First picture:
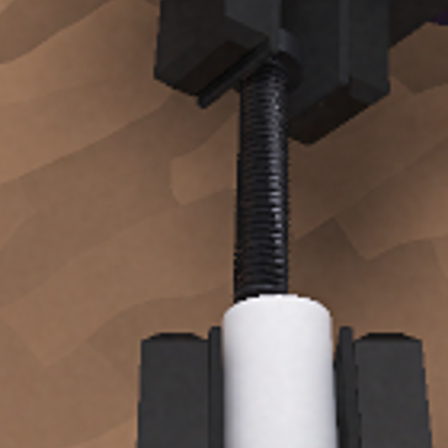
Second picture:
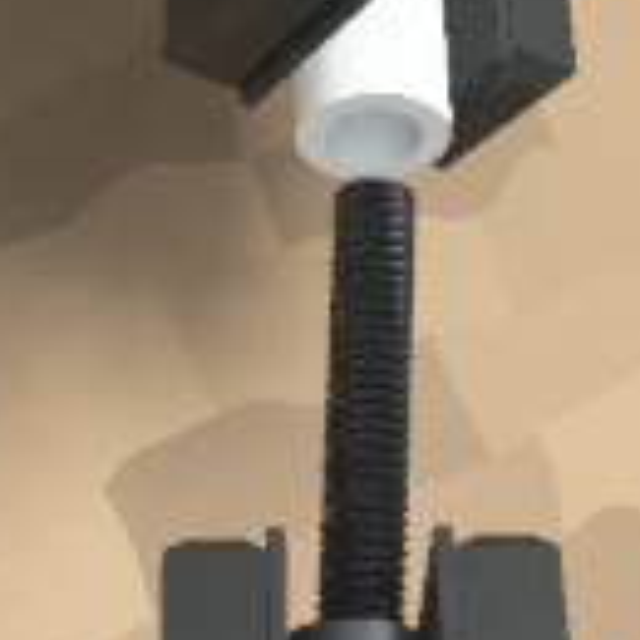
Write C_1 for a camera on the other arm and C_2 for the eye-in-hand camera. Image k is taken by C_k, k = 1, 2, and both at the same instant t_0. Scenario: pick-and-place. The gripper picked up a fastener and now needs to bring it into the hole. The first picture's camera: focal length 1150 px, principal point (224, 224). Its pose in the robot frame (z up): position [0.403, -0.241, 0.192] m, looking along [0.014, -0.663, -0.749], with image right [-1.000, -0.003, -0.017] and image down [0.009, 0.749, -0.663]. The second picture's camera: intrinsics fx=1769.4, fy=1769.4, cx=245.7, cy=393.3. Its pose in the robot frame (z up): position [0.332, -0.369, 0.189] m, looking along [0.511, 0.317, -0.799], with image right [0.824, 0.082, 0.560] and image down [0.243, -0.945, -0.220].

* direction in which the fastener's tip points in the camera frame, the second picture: [0.06, -0.91, 0.40]

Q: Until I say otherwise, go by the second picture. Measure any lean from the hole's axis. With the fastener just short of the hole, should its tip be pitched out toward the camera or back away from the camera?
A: Back away from the camera

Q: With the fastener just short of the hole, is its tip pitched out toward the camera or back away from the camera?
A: Out toward the camera
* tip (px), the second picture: (375, 195)
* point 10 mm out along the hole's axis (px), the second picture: (379, 259)

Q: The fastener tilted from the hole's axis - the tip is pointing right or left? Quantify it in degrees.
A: 4° right
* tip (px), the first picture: (260, 302)
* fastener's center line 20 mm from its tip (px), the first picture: (263, 155)
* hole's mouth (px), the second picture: (373, 138)
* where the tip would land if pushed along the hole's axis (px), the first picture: (261, 330)
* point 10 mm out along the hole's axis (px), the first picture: (274, 237)

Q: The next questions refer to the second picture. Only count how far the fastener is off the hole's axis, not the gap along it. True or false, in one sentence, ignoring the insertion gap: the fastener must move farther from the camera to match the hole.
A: False, it must not move farther from the camera.
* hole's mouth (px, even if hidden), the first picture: (276, 321)
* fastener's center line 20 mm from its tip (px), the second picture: (366, 455)
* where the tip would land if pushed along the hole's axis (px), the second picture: (373, 157)
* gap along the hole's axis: 3.2 mm
